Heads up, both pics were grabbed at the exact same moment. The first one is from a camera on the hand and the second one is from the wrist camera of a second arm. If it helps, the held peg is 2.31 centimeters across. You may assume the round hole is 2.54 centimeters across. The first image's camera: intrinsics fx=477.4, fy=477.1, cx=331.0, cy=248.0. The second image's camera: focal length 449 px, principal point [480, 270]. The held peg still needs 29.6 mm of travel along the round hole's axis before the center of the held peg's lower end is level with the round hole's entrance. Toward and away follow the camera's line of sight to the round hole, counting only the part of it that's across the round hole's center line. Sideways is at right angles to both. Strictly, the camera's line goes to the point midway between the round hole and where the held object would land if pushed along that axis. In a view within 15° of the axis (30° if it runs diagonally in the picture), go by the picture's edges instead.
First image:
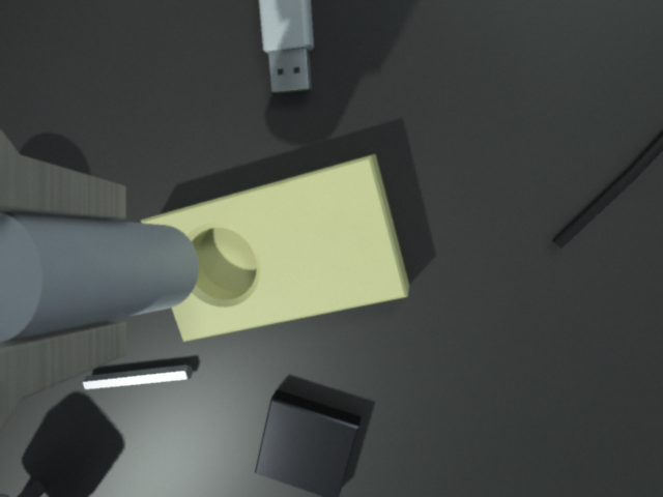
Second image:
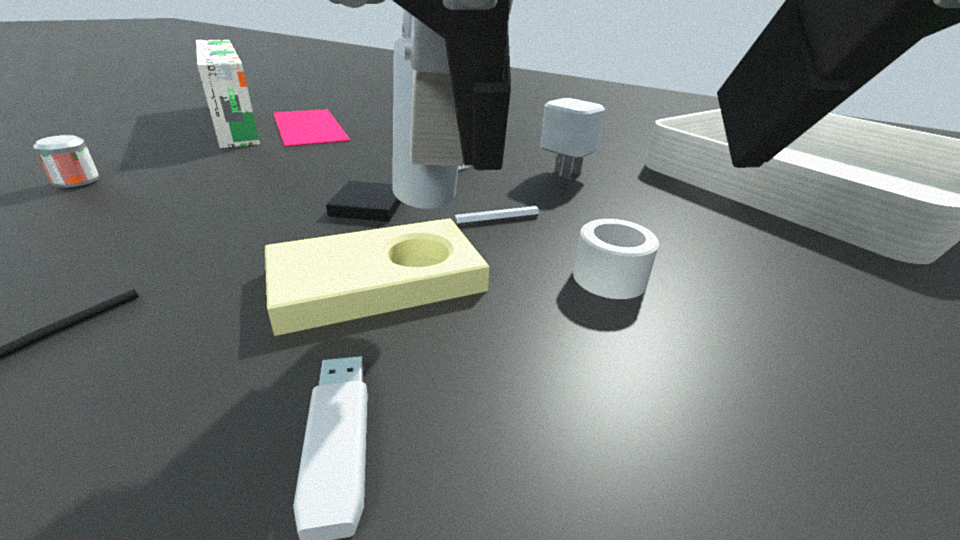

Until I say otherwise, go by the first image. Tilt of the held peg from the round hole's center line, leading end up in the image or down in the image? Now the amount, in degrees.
14° down
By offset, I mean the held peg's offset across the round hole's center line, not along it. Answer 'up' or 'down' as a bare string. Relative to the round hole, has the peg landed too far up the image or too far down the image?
up
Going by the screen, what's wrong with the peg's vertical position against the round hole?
It's high
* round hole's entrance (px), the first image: [218, 265]
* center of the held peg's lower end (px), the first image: [161, 266]
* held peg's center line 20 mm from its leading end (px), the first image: [109, 269]
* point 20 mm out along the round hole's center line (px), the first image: [190, 283]
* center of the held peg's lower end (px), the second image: [424, 189]
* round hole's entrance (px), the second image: [418, 248]
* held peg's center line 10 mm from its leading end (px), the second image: [425, 165]
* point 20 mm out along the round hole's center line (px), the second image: [416, 204]
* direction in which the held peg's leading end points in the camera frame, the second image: [-0.14, 0.70, 0.70]
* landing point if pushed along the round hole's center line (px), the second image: [426, 258]
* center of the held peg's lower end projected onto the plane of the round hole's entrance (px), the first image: [208, 243]
